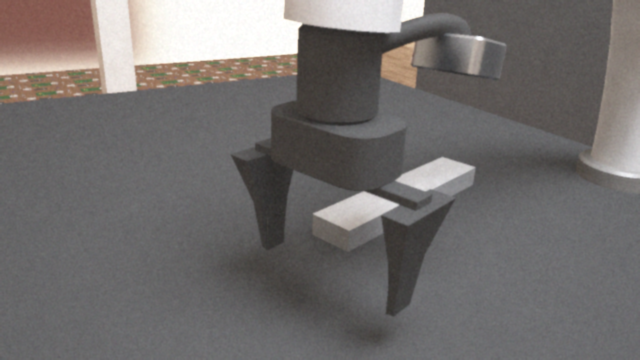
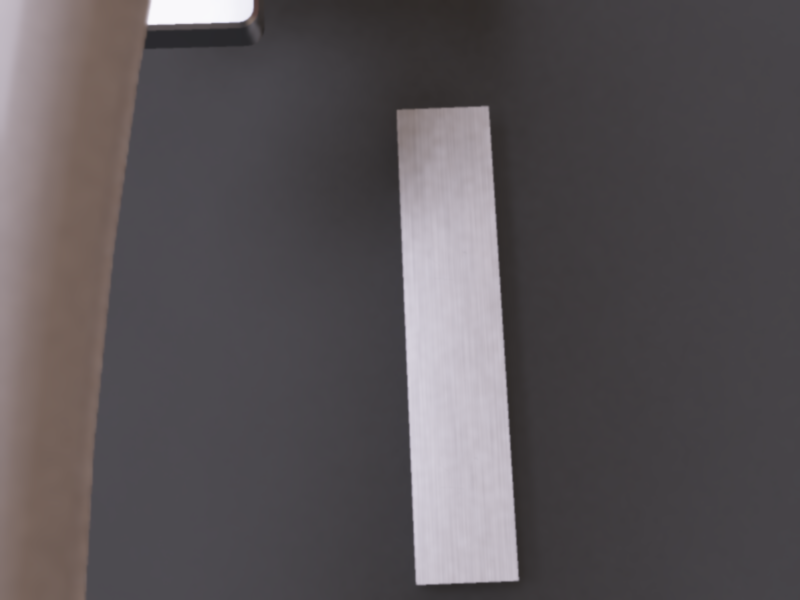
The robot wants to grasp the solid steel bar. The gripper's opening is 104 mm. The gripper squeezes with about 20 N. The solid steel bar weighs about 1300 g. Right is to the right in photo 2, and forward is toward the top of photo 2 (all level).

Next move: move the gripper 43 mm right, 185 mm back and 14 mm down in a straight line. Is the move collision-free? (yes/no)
no
